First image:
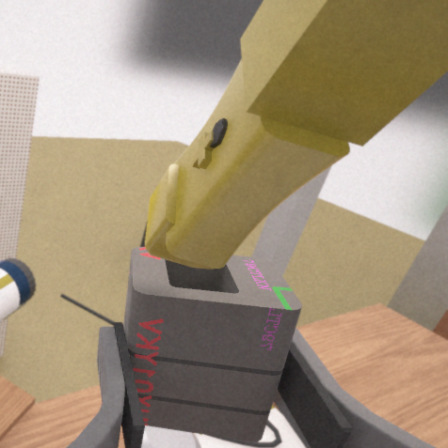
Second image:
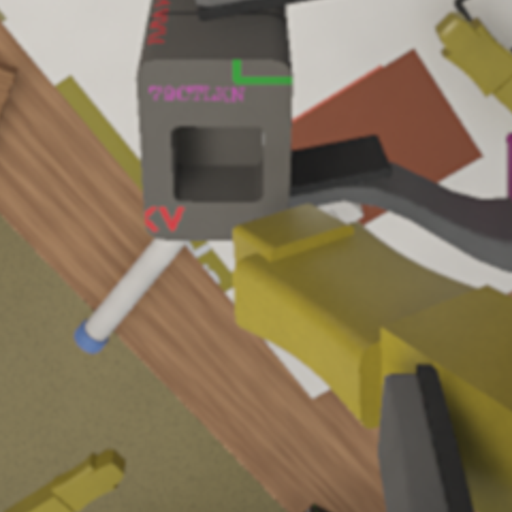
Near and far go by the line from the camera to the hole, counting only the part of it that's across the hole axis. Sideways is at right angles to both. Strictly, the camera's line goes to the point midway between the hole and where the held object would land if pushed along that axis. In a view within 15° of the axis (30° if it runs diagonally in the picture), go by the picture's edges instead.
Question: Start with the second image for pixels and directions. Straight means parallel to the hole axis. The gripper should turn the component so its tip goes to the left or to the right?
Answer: So the tip goes to the right.

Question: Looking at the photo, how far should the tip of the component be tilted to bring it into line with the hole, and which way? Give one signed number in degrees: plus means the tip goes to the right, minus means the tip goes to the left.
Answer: 31°

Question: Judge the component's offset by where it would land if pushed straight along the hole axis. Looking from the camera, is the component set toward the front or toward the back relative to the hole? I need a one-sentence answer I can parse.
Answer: It is set toward the back.

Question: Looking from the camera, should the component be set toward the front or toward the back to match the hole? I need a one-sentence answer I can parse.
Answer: It should be set toward the front.

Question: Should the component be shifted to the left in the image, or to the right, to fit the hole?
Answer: It should be shifted to the left.

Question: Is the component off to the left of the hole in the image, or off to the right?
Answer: It's off to the right.

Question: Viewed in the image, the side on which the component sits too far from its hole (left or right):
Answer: Right

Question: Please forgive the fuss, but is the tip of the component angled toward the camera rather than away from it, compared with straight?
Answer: No

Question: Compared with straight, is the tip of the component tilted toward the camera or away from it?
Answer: The tip is tilted 16° away from the camera.

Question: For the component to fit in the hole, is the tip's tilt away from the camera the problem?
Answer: Yes
